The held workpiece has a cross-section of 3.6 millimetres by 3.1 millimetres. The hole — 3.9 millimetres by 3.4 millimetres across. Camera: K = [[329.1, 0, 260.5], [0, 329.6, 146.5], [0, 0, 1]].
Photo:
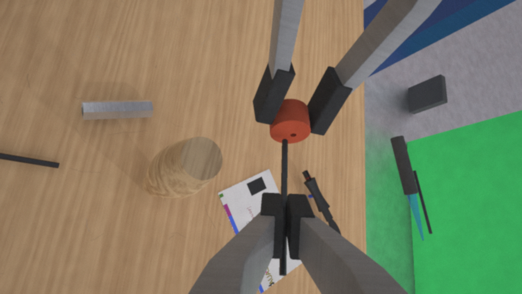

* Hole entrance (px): [293, 135]
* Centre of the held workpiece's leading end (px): [284, 140]
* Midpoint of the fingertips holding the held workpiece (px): [283, 211]
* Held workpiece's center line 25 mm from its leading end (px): [284, 179]
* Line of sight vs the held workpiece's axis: 61 deg
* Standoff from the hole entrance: 2.5 mm
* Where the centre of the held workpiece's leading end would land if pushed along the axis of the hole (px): [284, 136]
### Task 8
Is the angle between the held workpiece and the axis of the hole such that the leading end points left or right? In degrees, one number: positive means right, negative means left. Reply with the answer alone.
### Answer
+4
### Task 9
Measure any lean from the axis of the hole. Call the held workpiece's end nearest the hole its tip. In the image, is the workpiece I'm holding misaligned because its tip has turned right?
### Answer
Yes
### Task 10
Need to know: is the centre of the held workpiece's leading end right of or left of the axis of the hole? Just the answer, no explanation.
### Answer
Left
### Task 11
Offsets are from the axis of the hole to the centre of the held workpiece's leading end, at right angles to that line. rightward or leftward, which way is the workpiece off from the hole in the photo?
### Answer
leftward
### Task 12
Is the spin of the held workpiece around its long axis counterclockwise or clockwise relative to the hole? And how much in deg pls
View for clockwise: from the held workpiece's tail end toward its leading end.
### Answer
Unclear from this view: somewhere between 24 deg clockwise and 45 deg counterclockwise. A closer look or another angle would help.
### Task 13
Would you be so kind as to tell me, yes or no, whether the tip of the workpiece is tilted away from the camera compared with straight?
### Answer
No
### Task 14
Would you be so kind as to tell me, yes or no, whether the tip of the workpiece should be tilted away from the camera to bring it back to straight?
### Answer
Yes
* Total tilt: 6 deg
